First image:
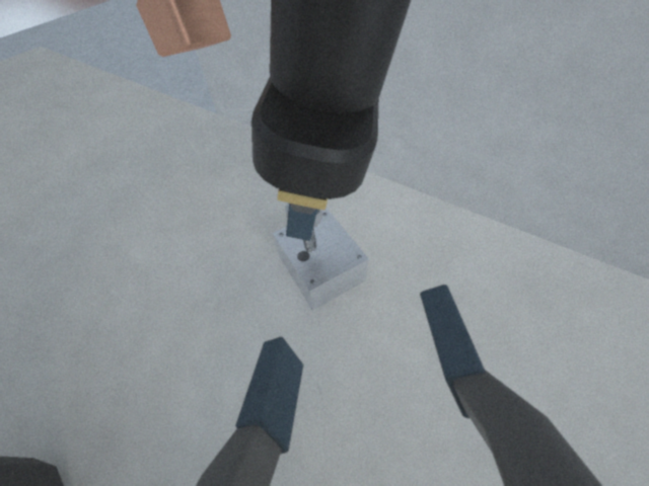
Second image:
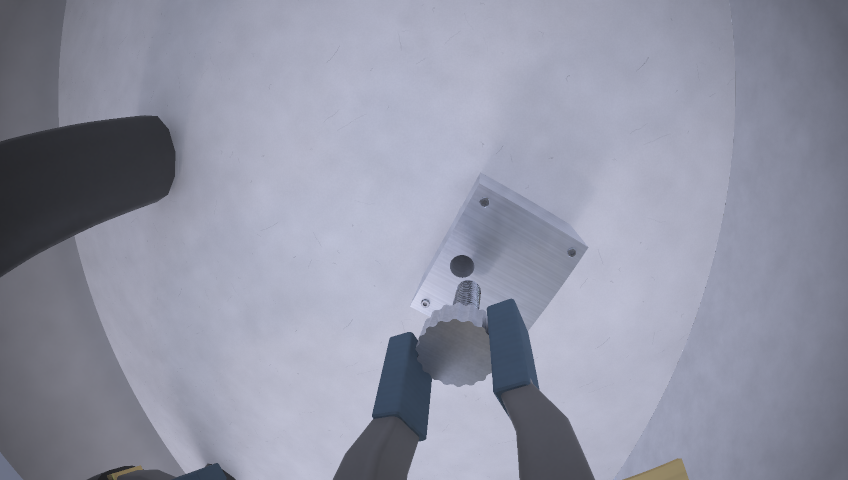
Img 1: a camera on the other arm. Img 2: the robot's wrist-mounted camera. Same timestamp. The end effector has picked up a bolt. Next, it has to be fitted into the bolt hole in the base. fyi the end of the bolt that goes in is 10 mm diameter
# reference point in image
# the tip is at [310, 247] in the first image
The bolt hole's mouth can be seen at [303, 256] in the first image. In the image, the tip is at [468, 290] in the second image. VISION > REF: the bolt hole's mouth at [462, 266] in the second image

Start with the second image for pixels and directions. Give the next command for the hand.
Tilt the bolt's back end 2° farther from the camera, pivoting on its tip. Shift the bolt 4.2 mm left and 5.0 mm closer to the camera. Then push it straight in.
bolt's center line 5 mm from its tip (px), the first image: [310, 243]
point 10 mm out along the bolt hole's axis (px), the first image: [302, 248]
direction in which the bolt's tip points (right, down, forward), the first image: [0.07, 0.60, 0.80]
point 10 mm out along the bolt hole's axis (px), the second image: [460, 276]
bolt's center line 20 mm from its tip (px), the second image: [464, 314]
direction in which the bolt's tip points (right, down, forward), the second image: [0.19, -0.28, 0.94]
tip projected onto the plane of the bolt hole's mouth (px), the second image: [470, 278]
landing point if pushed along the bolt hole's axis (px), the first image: [311, 255]
